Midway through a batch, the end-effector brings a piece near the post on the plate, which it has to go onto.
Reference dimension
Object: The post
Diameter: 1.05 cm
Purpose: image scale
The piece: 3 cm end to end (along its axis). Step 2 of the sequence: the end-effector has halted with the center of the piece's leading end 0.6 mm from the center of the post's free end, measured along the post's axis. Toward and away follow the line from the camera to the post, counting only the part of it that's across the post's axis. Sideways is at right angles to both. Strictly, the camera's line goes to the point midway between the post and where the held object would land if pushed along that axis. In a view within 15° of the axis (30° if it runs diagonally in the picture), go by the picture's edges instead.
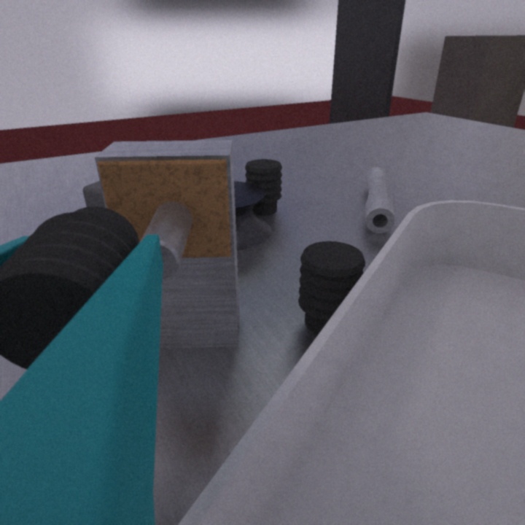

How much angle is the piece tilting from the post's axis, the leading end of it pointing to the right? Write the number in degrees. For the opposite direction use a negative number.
-3
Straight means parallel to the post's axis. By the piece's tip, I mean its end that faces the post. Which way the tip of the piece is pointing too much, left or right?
It points too much to the left.
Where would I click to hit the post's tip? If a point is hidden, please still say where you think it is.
(156, 261)
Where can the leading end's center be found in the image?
(100, 241)
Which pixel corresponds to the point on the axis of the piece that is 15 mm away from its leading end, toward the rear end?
(79, 277)
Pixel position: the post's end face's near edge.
(165, 246)
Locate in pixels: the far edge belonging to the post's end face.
(147, 275)
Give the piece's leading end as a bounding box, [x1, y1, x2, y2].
[60, 206, 139, 273]
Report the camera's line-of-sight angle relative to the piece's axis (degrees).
32
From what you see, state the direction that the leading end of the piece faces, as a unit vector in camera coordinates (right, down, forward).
[-0.08, -0.50, 0.86]
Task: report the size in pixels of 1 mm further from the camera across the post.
3.7
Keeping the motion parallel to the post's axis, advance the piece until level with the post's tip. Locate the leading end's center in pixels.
(101, 240)
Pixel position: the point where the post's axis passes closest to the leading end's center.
(155, 262)
